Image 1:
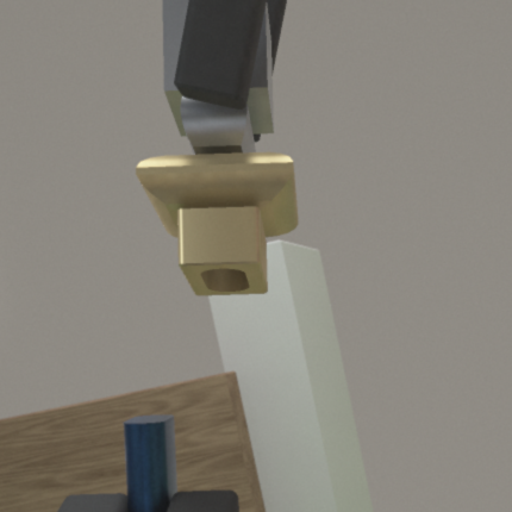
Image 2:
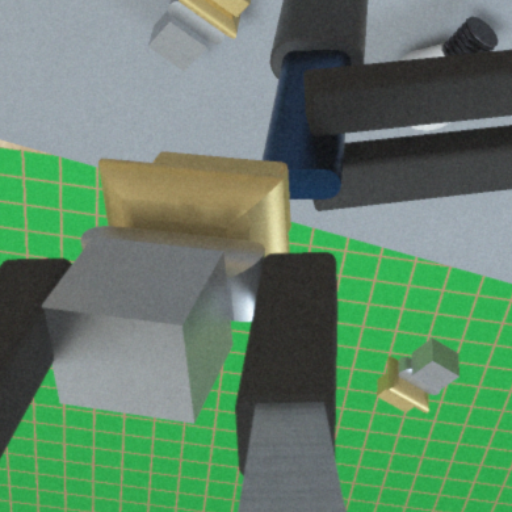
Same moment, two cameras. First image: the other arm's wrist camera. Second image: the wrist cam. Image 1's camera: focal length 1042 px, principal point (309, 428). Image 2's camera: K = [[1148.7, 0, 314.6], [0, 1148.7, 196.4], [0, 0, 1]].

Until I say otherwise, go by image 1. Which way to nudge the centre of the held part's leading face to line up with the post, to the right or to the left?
left

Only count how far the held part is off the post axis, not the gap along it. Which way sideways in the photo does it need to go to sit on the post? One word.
left

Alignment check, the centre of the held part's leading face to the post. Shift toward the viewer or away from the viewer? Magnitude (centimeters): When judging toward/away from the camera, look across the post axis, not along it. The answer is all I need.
0.82 cm toward

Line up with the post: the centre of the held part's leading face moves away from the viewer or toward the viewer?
toward

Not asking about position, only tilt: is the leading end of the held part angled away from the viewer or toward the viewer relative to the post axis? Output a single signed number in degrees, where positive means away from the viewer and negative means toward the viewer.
-11

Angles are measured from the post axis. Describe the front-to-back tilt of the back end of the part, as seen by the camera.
Leaning away from the camera

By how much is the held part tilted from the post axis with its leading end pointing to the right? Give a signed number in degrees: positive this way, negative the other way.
-1

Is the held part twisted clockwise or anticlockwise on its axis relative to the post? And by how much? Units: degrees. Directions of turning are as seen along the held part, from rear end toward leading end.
0 deg
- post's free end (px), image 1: (149, 418)
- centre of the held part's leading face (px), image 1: (225, 280)
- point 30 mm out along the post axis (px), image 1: (140, 223)
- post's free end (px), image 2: (299, 184)
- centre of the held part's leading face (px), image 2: (225, 189)
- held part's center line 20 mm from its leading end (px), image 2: (183, 259)
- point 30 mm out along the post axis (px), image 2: (285, 281)
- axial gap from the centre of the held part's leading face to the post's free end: 2.14 cm
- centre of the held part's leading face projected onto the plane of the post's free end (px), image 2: (241, 127)
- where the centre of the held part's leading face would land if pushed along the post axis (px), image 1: (231, 411)

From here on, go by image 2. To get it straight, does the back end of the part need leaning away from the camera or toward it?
Toward the camera

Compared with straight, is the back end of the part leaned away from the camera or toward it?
Away from the camera

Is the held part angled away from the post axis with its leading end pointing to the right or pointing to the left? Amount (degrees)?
10 deg right
